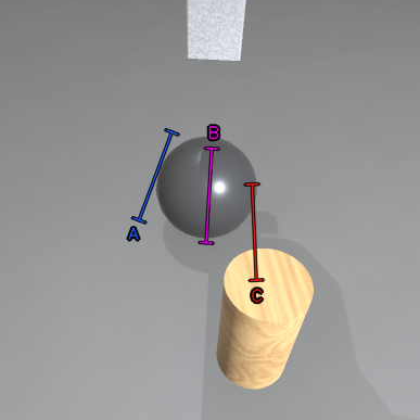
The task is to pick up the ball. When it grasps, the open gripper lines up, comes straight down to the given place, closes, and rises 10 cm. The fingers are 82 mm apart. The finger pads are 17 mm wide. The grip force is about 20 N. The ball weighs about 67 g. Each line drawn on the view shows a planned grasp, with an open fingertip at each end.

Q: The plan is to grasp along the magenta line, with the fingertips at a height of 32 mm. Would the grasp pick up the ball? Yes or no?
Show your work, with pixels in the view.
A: Open fingertips: (206, 242) and (211, 148)
Way in: clear.
The fingers overlap it by 28 mm from their tips.
Width at the pads: 59 mm
Once gripped, the pads press on it about 10° from head-on.
Weight: about 67 g
Center of mass: (206, 188), 2 mm horizontally from the middle of where it's gripped
The pads can hold that.
Answer: Yes
